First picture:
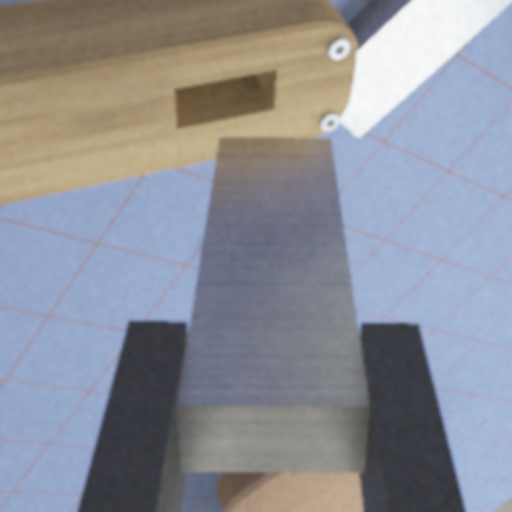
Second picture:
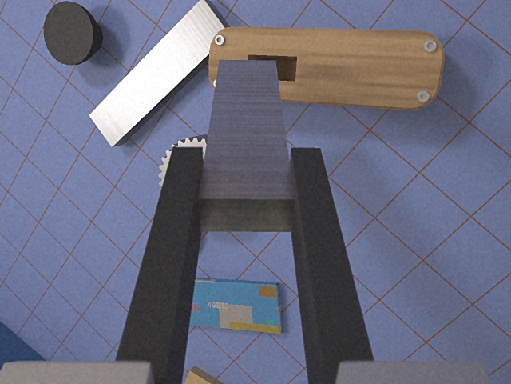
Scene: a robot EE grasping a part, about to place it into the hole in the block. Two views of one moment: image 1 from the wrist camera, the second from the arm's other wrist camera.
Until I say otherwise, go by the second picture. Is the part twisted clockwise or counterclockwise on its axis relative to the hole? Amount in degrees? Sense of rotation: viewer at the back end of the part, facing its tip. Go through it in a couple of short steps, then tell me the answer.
Across its tip, its midline runs from [219, 71] to [275, 72]
Matched to the hole, that would run from [219, 72] to [275, 71]
So it's rolled about 1° clockwise
Final answer: 1 degree clockwise
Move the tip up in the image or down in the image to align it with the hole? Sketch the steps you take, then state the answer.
Tip at [247, 72], hole at [271, 67]
Gap along the axis ≈ 21.8 mm
Pushed straight in, it lands at [266, 74]
Its miss has a component of 6.7 px down in the image
Scale that way ≈ 2.56 px/mm
Offset = 6.7 / 2.56 = 2.6 mm
Final answer: Up
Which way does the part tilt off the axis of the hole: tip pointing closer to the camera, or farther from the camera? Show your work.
Tip at [247, 72]
50 mm back along its center line: [246, 138]
If it were straight, that would be at [180, 65]
The difference has a component of 62.9 px closer to the camera
At about 3.41 px/mm, that's 62.9 / 3.41 = 18.4 mm
Its back end leans asin(18.4 / 50) = 22° that way, so its tip points farther from the camera
Final answer: Farther
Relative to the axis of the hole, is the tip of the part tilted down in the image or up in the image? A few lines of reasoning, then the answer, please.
Tip at [247, 72]
50 mm back along its center line: [246, 138]
If it were straight, that would be at [180, 65]
The difference has a component of 65.1 px down in the image
At about 3.78 px/mm, that's 65.1 / 3.78 = 17.2 mm
Its back end leans asin(17.2 / 50) = 20° that way, so its tip points up in the image
Final answer: Up
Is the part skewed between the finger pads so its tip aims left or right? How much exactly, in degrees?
0 degrees
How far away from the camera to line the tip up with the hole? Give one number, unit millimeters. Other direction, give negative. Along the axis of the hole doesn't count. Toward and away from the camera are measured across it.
-1.7
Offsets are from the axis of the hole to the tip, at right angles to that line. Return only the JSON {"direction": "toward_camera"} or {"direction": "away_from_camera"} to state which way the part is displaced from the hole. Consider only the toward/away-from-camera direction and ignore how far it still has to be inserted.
{"direction": "away_from_camera"}
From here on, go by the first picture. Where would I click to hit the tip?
[275, 161]
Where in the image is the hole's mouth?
[226, 99]
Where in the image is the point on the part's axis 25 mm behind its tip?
[274, 216]
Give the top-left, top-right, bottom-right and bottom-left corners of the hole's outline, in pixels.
[174, 88], [277, 69], [274, 109], [176, 129]
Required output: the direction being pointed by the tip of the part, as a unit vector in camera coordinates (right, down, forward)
[-0.01, -0.58, 0.82]
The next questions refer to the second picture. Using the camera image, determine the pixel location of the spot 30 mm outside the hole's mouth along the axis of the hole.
[244, 64]
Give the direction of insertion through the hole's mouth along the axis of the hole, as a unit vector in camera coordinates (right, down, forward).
[0.34, -0.20, 0.92]
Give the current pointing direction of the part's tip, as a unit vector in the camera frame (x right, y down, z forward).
[-0.01, -0.58, 0.82]
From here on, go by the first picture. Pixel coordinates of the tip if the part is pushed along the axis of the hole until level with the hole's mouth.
[235, 87]
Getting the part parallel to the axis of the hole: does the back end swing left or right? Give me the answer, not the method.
Right
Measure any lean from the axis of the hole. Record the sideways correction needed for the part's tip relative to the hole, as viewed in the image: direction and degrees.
Left, 10°
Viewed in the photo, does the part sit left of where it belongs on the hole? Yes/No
No
